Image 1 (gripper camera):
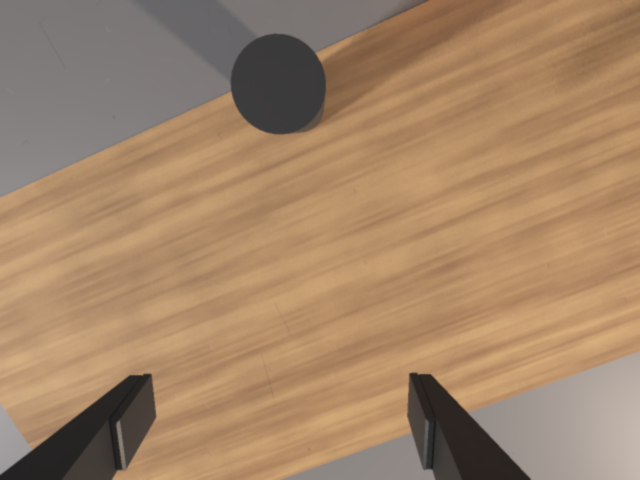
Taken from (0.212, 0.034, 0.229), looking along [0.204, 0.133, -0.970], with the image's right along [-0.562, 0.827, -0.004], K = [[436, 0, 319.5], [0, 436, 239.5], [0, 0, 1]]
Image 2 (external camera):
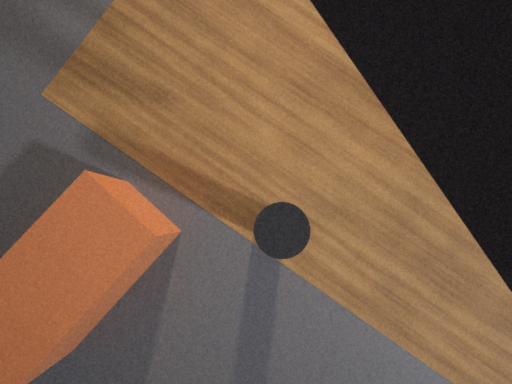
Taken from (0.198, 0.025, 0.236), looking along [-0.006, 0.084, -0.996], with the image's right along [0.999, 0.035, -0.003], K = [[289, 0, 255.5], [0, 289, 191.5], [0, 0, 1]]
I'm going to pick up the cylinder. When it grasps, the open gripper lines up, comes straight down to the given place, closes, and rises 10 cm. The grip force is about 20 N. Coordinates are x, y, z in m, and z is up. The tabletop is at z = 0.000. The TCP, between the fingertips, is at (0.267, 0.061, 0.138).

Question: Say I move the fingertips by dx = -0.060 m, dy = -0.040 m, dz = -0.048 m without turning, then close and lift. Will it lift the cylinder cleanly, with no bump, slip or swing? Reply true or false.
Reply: true

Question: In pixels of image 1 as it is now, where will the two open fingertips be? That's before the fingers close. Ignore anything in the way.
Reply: (191, 93) and (389, 91)

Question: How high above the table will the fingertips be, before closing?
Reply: 0.090 m

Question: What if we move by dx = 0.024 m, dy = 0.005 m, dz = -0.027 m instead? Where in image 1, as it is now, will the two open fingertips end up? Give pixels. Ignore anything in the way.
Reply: (163, 407) and (356, 406)
